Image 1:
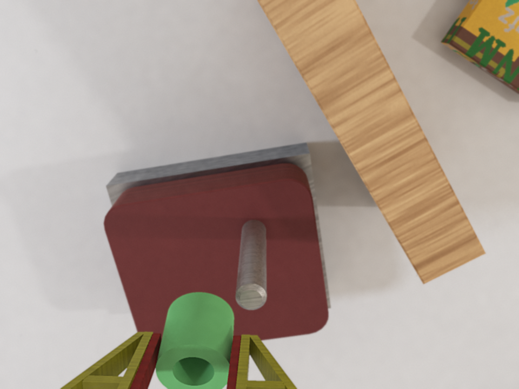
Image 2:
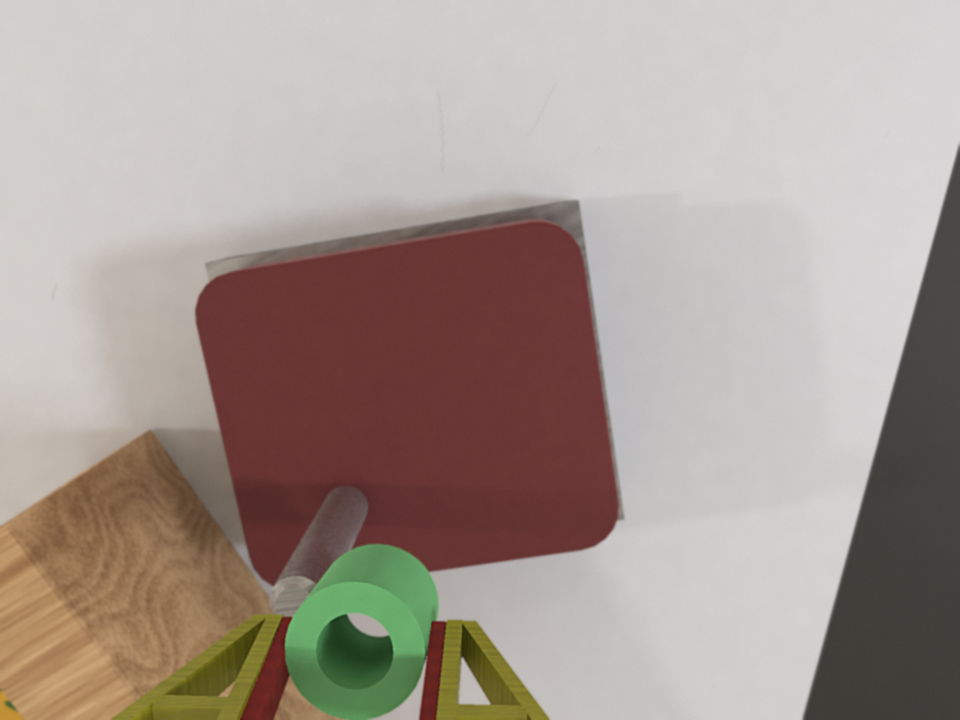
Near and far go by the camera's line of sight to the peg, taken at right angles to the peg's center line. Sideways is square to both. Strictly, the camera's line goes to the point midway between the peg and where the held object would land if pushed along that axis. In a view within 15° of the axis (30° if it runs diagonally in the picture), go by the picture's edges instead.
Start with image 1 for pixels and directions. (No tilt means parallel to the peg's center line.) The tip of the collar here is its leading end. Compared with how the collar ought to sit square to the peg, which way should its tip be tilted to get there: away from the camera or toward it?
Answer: Away from the camera
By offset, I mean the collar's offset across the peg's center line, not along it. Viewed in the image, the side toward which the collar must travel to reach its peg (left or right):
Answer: Right
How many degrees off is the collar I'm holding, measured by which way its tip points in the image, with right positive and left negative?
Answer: -2.0°
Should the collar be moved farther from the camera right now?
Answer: No
